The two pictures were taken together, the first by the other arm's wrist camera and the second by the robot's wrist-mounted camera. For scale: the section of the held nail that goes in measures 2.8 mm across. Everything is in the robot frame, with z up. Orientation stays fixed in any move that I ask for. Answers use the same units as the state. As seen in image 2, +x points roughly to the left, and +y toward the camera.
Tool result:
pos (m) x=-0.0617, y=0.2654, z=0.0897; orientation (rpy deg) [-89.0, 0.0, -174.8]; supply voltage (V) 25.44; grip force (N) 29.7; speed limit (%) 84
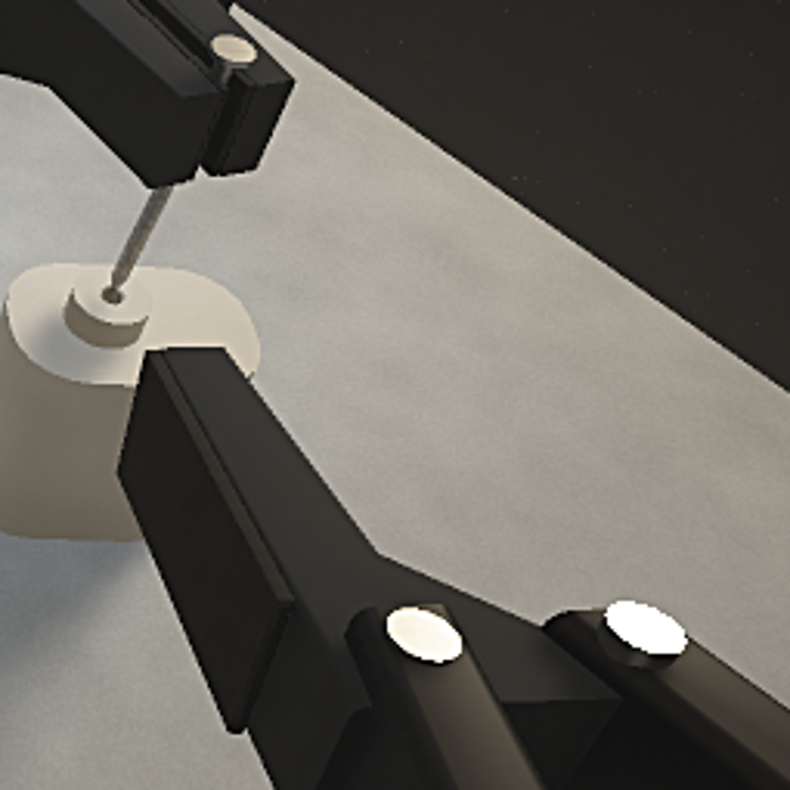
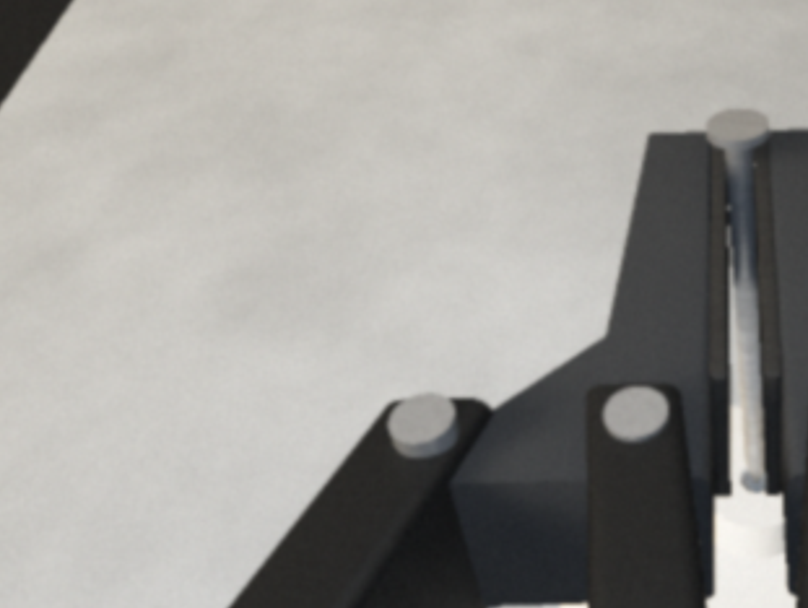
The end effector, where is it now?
x=-0.0617, y=0.2654, z=0.0897
